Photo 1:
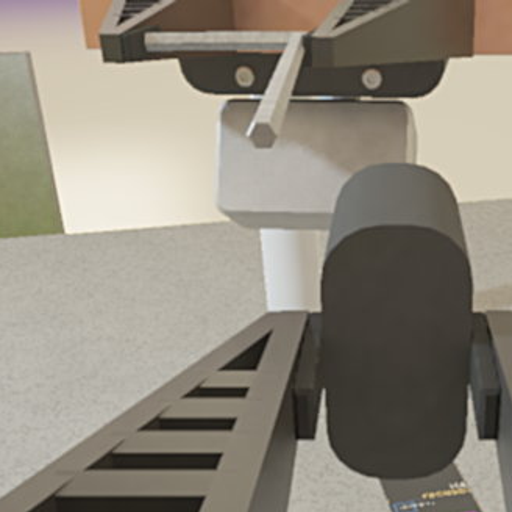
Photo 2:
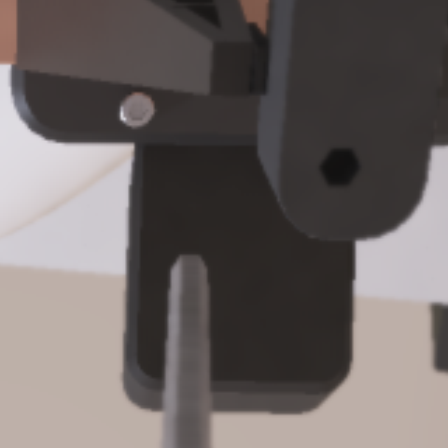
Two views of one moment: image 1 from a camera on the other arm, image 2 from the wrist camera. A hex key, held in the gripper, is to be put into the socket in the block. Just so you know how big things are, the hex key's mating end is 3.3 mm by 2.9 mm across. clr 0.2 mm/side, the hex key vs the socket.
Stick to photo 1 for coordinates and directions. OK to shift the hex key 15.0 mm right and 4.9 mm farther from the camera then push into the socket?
No. Tilt the hex key's tail end 3° right, pivoting on its leading end. Then make that move, and slide it straight in.
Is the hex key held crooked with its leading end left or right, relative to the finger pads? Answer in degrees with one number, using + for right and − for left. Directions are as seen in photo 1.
9
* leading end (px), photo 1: (262, 135)
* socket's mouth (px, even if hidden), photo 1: (385, 223)
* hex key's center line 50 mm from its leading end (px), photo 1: (289, 64)
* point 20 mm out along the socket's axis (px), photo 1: (387, 174)
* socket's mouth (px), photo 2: (340, 167)
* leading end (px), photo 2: (189, 270)
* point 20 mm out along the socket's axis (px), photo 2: (374, 217)
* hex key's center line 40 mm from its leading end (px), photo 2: (187, 414)
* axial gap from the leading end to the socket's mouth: 1.4 mm
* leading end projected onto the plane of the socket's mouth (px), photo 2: (188, 266)
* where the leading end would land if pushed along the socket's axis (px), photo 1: (260, 138)
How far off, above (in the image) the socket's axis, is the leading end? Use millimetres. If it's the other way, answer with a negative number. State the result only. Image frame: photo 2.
-9.2
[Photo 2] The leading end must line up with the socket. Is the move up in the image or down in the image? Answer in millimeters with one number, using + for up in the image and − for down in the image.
9.2
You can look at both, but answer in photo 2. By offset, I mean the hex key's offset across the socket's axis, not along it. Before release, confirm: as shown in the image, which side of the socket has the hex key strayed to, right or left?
Left
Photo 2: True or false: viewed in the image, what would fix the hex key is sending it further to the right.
True
